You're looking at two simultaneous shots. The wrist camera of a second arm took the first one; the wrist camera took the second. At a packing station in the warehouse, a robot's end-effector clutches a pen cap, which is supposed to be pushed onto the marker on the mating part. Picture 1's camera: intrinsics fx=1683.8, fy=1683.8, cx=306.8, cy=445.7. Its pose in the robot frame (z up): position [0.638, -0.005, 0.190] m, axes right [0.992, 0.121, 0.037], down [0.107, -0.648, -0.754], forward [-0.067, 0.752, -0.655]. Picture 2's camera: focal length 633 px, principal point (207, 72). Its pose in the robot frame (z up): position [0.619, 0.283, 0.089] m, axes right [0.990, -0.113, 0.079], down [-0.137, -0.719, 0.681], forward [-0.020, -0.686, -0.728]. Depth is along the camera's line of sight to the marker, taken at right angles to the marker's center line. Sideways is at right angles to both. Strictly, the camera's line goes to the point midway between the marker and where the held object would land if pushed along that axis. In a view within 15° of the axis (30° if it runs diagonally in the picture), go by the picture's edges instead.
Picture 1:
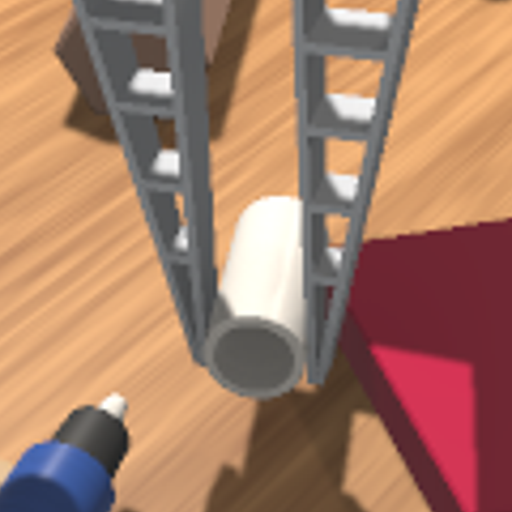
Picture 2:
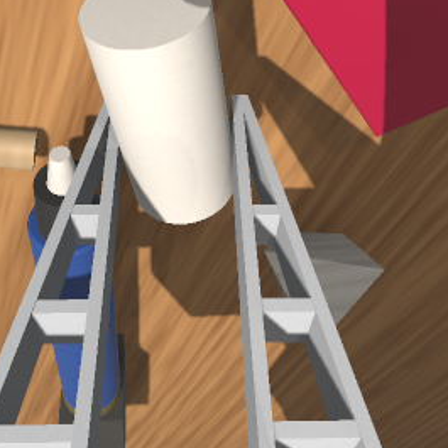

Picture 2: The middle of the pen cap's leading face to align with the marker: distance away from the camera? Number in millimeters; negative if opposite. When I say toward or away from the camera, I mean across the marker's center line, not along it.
12
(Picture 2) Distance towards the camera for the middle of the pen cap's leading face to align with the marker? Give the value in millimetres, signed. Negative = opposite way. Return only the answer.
-12
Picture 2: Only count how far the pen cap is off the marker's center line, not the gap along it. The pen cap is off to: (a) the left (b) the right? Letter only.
b
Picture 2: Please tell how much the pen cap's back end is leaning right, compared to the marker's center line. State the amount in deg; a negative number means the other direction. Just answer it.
-11
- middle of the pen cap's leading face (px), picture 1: (253, 358)
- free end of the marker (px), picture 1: (117, 403)
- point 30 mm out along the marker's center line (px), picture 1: (183, 300)
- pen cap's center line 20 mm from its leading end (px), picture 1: (270, 286)
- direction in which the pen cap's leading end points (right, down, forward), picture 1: [-0.12, 0.64, -0.76]
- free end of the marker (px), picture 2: (59, 154)
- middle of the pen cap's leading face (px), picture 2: (185, 181)
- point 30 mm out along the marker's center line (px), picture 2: (41, 18)
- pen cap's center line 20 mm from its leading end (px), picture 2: (165, 93)
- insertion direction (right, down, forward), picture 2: [-0.07, 0.73, 0.68]
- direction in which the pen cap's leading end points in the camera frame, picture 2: [0.12, 0.73, 0.68]
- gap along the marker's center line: 6 mm
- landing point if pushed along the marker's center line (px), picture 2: (183, 202)
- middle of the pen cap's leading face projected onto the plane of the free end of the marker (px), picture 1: (242, 380)
